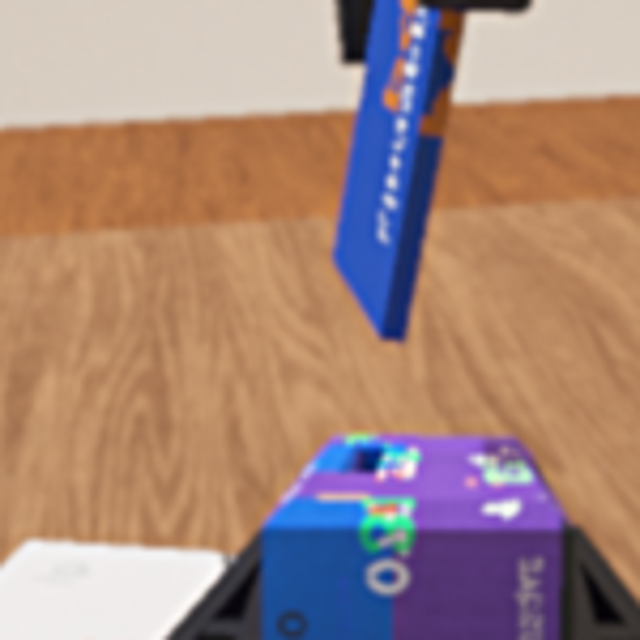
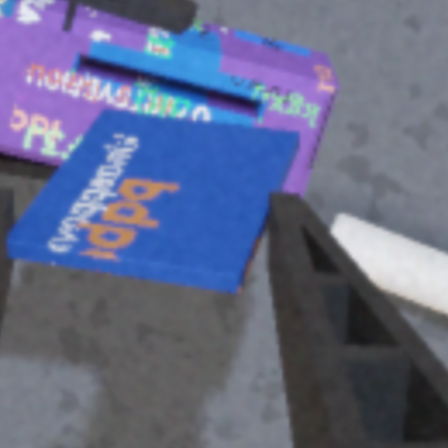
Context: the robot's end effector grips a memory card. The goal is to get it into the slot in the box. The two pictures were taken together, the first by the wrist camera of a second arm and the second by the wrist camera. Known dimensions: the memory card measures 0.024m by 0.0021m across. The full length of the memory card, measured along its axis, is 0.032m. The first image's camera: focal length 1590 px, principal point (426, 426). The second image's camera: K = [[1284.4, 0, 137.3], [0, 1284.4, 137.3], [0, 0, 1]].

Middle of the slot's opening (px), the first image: (367, 456)
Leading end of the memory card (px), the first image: (365, 299)
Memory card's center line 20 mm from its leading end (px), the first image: (407, 63)
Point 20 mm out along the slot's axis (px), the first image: (369, 214)
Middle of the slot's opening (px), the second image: (169, 88)
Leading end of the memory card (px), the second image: (200, 126)
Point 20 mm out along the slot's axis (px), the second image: (170, 143)
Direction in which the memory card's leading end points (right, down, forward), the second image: [0.29, -0.44, 0.85]
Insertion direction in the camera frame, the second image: [0.02, -0.35, 0.94]
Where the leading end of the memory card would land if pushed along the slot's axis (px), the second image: (197, 92)
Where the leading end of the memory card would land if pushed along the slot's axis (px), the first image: (364, 452)

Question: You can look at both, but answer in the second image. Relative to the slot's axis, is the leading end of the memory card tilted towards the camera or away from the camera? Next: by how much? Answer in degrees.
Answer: Towards, 6°

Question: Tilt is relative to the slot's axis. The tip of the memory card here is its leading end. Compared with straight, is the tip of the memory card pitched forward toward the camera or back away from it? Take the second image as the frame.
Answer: The tip is pitched forward toward the camera.

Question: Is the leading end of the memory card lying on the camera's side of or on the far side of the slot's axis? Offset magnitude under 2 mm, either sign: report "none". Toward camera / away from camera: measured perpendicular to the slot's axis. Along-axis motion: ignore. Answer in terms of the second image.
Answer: none

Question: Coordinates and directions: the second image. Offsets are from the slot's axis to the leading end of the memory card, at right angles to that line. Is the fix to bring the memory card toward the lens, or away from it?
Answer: Toward the lens, 0.7 mm.

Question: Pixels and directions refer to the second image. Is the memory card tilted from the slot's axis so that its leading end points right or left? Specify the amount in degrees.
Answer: Right, 16°

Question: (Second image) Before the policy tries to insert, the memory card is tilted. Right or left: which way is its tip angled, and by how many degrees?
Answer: Right, 16 degrees

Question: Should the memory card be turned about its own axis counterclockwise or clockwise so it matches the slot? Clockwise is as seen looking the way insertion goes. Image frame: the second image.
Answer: Clockwise
